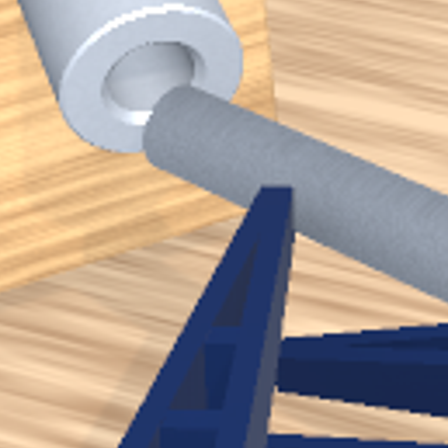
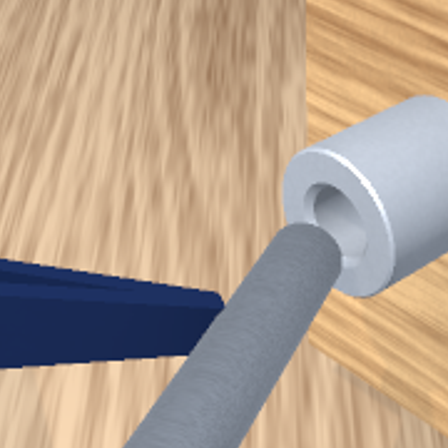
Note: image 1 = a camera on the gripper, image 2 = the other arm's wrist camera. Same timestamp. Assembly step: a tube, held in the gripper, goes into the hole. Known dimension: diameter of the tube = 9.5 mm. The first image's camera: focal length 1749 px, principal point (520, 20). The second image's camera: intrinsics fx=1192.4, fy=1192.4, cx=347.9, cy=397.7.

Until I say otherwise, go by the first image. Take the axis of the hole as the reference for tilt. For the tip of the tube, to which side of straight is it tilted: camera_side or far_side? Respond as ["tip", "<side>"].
["tip", "far_side"]
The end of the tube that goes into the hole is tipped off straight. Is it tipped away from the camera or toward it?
away
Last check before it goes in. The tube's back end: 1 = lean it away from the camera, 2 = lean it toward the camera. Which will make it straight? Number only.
1
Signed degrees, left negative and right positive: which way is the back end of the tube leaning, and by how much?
+31°
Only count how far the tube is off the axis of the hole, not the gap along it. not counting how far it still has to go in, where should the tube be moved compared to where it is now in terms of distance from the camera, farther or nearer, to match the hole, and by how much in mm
nearer, 2.1 mm
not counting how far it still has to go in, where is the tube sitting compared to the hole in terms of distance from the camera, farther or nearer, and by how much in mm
farther, 2.1 mm
